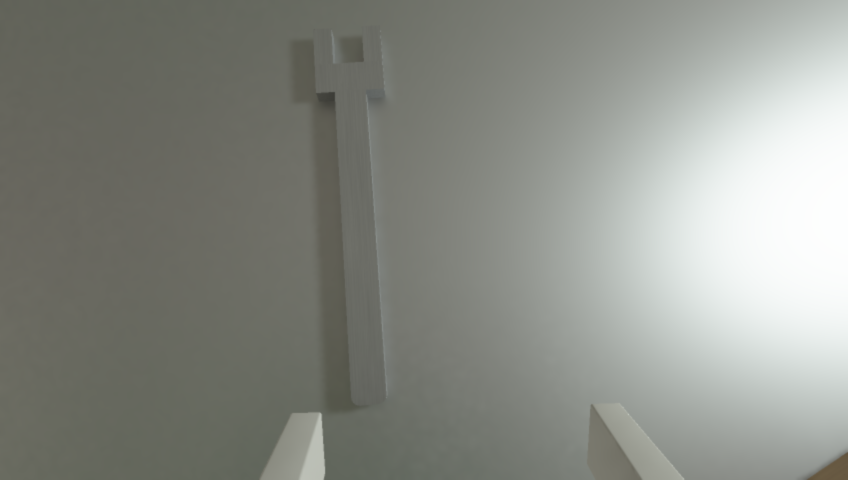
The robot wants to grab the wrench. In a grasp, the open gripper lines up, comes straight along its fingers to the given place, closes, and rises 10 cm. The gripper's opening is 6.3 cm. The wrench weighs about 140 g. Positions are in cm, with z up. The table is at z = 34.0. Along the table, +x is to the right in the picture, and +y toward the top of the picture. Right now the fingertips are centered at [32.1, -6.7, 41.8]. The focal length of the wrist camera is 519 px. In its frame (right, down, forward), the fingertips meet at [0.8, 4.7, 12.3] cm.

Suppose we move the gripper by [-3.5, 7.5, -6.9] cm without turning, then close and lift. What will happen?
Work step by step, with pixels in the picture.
Open fingertips: [271, 212] and [431, 209]
Their height above the table: 0.9 cm
Way in: clear.
The fingers overlap it by 0.2 cm from their tips.
Width at the pads: 1.2 cm
Once gripped, the pads press on it head-on.
Weight: about 140 g
Center of mass: [356, 186]
The pads can hold that.
Answer: It's held firmly, and lifts cleanly.

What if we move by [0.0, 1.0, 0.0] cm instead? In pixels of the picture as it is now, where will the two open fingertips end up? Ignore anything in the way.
[324, 399] and [585, 391]

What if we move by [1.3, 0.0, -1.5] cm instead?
[381, 434] and [618, 426]

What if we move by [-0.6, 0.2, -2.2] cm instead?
[314, 423] and [540, 416]
